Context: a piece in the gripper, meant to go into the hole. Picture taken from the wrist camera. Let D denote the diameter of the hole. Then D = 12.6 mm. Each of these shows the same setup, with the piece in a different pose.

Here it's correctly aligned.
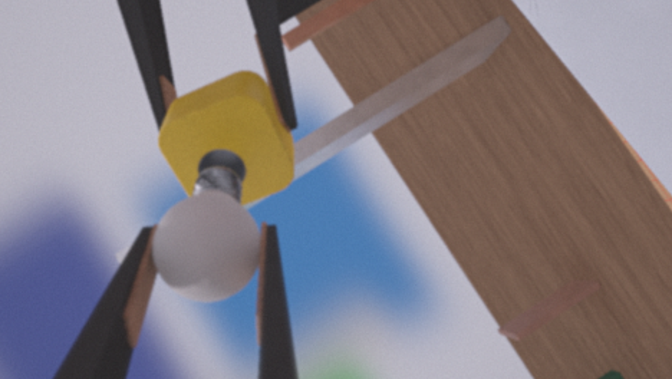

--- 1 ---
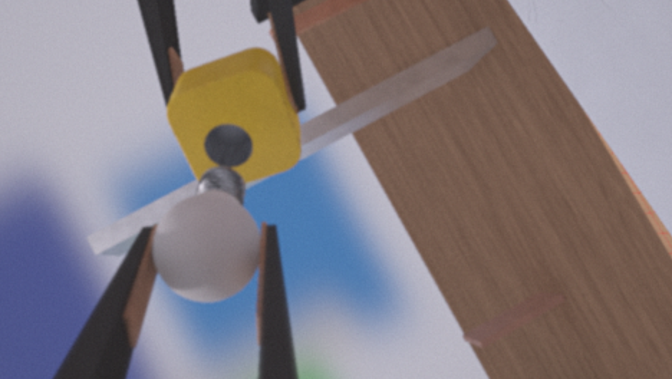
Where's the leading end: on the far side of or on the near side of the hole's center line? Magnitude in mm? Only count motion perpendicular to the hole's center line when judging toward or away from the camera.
5.8 mm to the far side
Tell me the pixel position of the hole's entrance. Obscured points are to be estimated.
(228,146)
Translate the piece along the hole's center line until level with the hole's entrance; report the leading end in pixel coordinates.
(226,165)

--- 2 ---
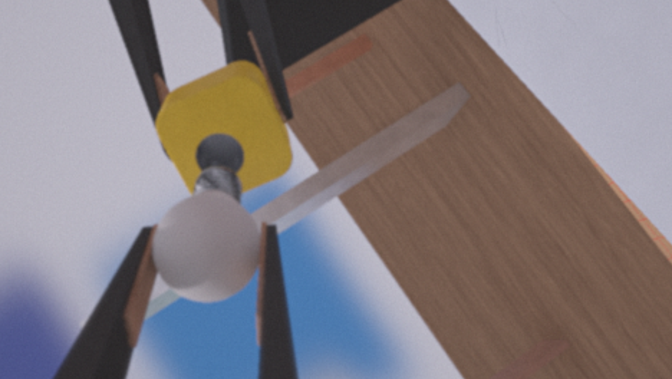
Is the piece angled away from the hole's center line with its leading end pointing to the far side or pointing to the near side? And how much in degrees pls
7 deg to the near side
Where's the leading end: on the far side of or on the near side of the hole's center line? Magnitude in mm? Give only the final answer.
4.5 mm to the far side
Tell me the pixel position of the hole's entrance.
(220,156)
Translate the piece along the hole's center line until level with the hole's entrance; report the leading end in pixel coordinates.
(220,172)

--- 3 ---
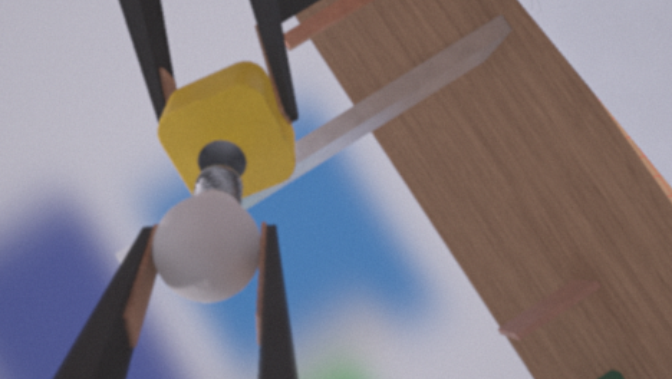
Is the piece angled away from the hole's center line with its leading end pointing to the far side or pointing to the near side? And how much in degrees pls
1 deg to the near side
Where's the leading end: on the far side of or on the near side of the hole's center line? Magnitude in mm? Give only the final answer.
2.2 mm to the far side
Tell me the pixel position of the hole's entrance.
(222,162)
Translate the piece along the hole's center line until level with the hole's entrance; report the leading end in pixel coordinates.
(222,170)

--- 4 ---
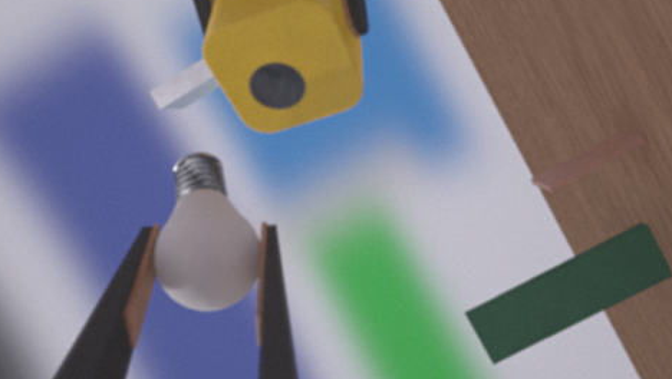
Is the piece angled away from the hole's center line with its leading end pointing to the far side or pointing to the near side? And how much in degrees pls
1 deg to the near side
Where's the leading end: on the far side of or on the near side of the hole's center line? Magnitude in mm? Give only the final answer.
23.9 mm to the far side
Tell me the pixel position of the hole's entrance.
(277,86)
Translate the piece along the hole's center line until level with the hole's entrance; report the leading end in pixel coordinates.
(202,152)

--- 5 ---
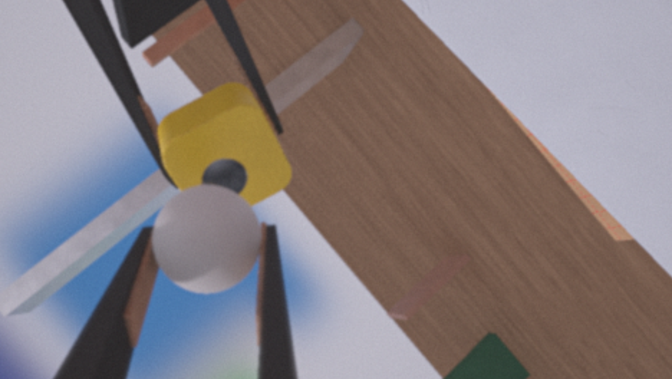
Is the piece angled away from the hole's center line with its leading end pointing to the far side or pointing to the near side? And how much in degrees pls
16 deg to the far side
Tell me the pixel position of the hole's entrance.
(224,179)
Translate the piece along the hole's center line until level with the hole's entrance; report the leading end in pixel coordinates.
(202,182)

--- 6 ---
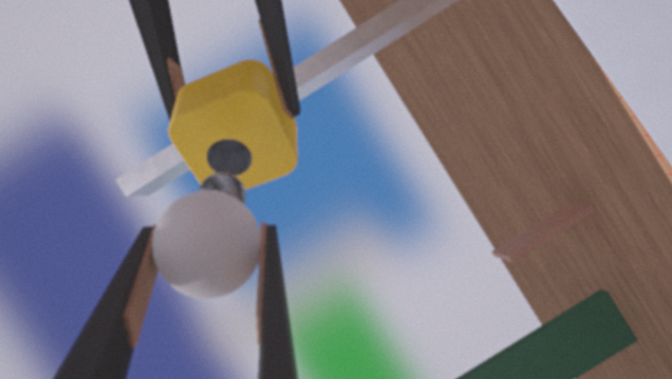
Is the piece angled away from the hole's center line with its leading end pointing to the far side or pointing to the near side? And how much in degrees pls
13 deg to the far side
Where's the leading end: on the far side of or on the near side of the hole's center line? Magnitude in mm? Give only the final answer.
1.9 mm to the near side
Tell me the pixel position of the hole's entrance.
(229,158)
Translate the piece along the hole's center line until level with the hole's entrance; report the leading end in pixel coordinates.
(228,152)

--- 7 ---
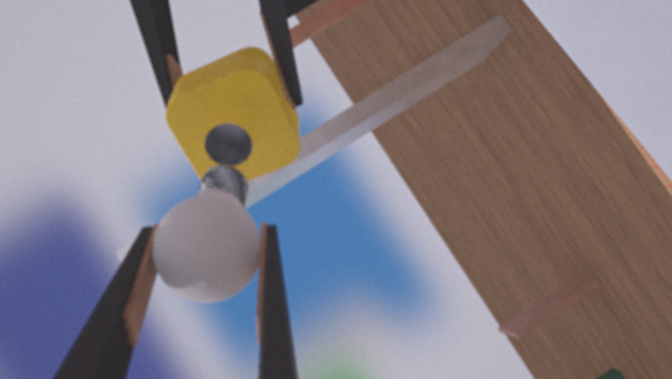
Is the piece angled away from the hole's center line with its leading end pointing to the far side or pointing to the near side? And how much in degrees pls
2 deg to the near side
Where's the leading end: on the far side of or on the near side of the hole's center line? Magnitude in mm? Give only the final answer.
4.1 mm to the far side
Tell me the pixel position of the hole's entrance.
(228,145)
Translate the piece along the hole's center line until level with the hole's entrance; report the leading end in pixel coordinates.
(229,159)
